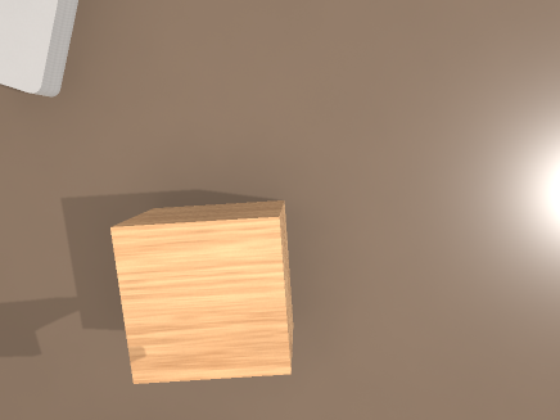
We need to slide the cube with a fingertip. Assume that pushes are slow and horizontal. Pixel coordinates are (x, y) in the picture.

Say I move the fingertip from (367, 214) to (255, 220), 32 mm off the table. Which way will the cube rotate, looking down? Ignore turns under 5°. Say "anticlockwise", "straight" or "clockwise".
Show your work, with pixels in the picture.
In the picture, it goes mostly left.
The center of mass is at (215, 283).
The push's line passes above the center of mass.
Pushing left, above the center of mass, turns it counterclockwise.
Answer: anticlockwise
